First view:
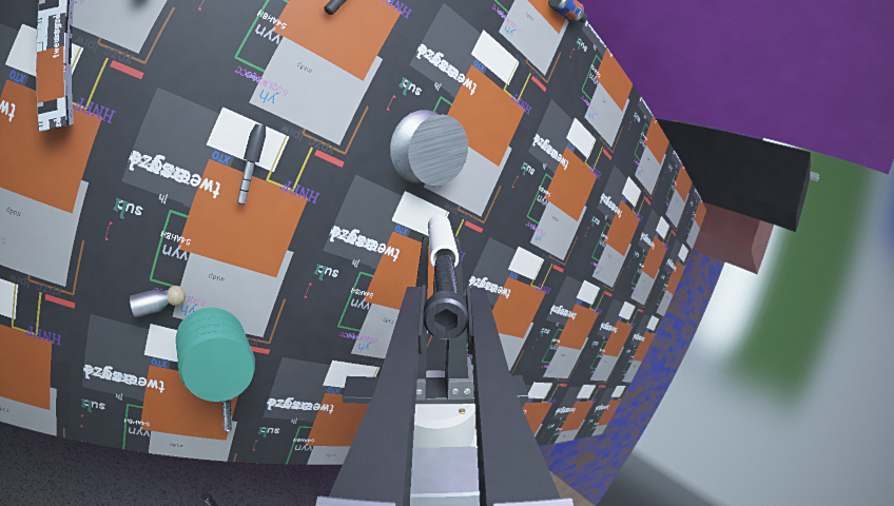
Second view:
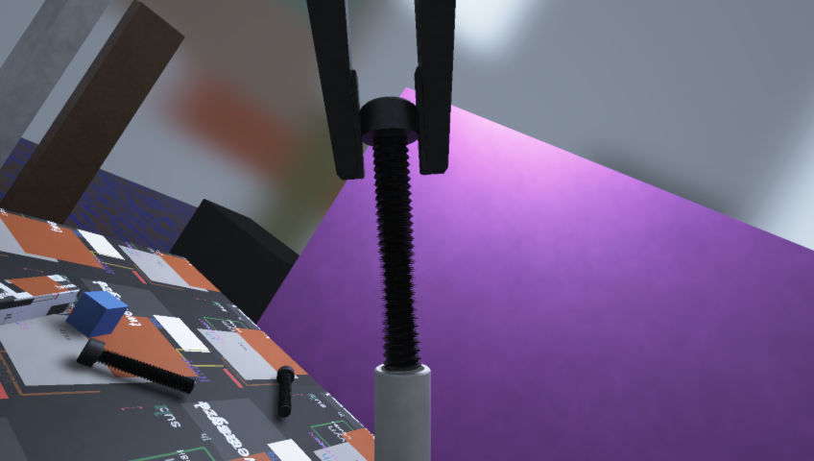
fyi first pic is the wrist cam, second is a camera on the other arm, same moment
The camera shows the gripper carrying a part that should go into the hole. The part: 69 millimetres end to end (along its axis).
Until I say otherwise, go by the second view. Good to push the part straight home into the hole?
No. Tilt the part's back end 3° right and 5° closer to the camera, pivoting on its tip. Move the part 2.5 mm farther from the camera. Then guide it straight in.
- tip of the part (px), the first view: [444, 264]
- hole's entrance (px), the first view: [444, 258]
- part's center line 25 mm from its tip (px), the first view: [444, 280]
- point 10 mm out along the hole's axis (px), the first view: [445, 266]
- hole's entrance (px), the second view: [402, 368]
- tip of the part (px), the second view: [402, 368]
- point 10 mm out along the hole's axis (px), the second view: [402, 328]
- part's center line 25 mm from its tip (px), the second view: [397, 267]
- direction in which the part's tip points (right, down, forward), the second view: [0.06, 0.99, -0.15]
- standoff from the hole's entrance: 0.6 mm
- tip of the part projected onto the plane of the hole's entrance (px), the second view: [402, 370]
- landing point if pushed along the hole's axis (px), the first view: [444, 263]
